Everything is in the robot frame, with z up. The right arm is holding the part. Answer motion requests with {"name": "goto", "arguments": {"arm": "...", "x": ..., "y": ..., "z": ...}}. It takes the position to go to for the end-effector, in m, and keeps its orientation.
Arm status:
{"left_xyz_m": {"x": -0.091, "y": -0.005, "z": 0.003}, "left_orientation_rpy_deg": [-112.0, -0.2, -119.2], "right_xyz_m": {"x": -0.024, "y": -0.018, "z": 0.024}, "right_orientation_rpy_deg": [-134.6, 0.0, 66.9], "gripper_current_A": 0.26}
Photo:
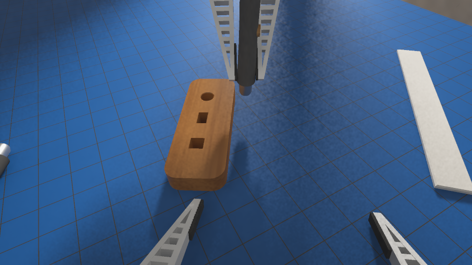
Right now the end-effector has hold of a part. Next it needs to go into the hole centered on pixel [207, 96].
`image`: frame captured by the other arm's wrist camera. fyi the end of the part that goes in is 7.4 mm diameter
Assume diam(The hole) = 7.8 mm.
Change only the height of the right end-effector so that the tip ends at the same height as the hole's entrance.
{"name": "goto", "arguments": {"arm": "right", "x": -0.024, "y": -0.018, "z": 0.021}}
